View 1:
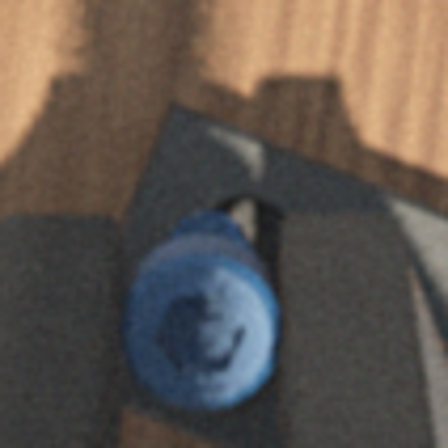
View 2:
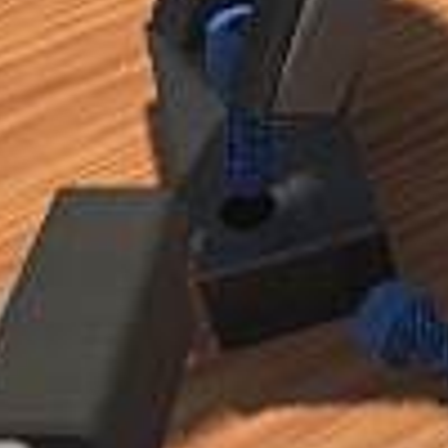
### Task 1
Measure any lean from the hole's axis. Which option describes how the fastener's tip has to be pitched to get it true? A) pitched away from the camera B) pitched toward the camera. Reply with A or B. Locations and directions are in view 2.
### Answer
A
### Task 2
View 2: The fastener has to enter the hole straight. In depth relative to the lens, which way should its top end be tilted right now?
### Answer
Toward the lens
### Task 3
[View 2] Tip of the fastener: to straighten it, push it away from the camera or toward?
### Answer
Away
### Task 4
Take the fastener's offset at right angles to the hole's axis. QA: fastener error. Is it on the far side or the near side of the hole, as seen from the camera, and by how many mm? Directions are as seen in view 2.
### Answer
Near side, 2.9 mm
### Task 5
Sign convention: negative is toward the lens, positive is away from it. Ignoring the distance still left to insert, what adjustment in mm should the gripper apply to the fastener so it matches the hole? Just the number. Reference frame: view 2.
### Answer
2.9
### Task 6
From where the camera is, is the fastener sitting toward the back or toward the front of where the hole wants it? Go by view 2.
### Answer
front
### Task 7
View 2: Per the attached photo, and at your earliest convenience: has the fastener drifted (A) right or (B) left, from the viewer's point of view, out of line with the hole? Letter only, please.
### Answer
A
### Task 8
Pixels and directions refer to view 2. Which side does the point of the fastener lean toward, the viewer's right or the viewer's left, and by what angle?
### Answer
The viewer's left, 12.5°
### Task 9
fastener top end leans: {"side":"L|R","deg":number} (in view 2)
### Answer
{"side":"R","deg":12.5}
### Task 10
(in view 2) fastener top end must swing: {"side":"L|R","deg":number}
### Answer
{"side":"L","deg":12.5}
